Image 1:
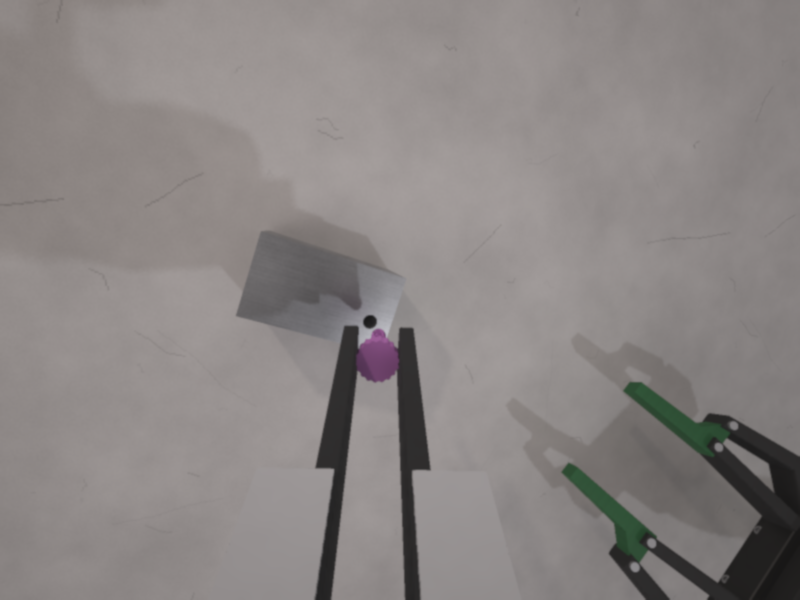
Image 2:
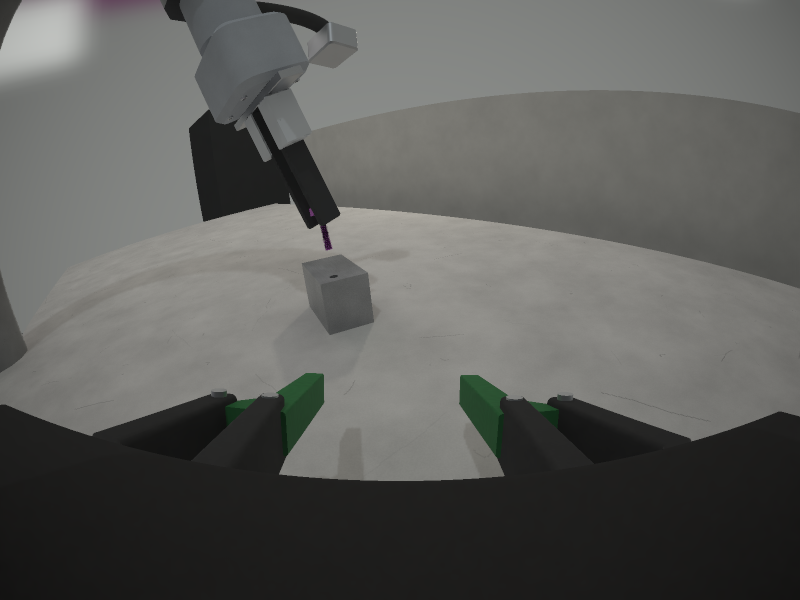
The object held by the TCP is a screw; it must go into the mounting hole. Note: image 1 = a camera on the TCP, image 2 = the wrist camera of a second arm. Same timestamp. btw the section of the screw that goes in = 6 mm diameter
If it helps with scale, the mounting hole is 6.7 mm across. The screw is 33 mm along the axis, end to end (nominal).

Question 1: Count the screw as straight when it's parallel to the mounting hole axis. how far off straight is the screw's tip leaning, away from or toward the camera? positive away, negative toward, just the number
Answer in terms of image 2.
-9.7°

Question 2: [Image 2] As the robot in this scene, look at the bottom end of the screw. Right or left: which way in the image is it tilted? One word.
right

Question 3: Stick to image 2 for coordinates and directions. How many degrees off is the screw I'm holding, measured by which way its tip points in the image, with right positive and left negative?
5.8°
